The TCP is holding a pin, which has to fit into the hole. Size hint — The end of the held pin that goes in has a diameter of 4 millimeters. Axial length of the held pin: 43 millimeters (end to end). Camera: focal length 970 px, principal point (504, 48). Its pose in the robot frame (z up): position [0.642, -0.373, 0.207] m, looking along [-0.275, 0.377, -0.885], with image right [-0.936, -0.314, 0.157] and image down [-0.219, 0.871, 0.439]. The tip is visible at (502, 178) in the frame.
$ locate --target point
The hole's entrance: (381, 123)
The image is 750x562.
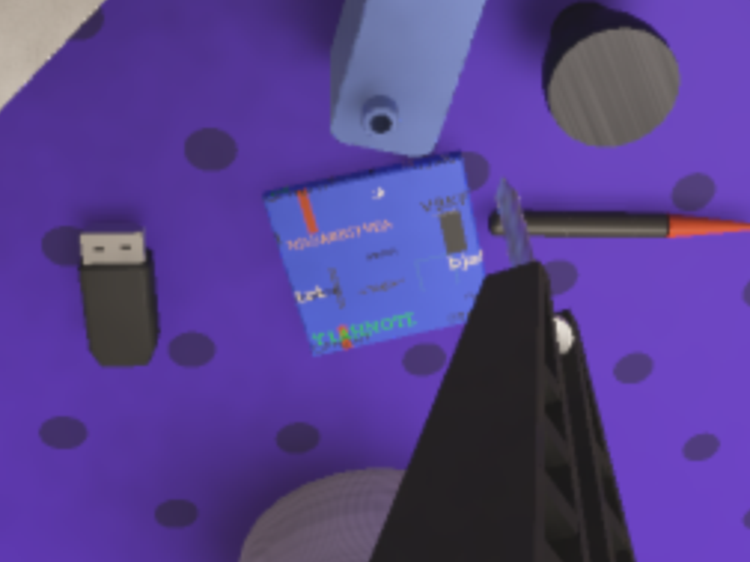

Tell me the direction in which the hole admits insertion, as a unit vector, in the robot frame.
[0.00, 0.00, -1.00]

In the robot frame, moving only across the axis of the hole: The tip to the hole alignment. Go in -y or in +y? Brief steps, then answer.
Move right ≈ -20.9 mm, along [-0.90, -0.43, 0.00]
Move away from the camera ≈ -3.6 mm, along [-0.43, 0.90, 0.00]
y: -20.9 × -0.43 + -3.6 × 0.9 = 5.7 mm
Answer: +y

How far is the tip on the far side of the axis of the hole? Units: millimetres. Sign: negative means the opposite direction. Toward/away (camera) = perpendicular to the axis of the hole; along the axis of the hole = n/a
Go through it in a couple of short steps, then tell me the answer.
Tip at (502, 178), hole at (381, 123)
Gap along the axis ≈ 21.3 mm
Pushed straight in, it lands at (486, 119)
Its miss has a component of 15.5 px away from the camera
Scale that way ≈ 4.25 px/mm
Offset = 15.5 / 4.25 = 3.6 mm
Answer: 3.6

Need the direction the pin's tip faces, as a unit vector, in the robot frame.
[-0.02, 0.00, -1.00]

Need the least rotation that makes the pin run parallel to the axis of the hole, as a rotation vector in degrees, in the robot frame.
[0, -1, 0]

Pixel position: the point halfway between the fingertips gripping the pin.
(532, 299)

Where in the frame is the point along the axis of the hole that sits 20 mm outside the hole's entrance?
(386, 179)

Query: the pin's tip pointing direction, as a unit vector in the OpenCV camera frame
[-0.14, -0.44, 0.89]

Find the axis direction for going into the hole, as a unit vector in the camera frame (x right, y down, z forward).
[-0.16, -0.44, 0.88]

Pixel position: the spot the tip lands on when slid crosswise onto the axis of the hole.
(386, 183)
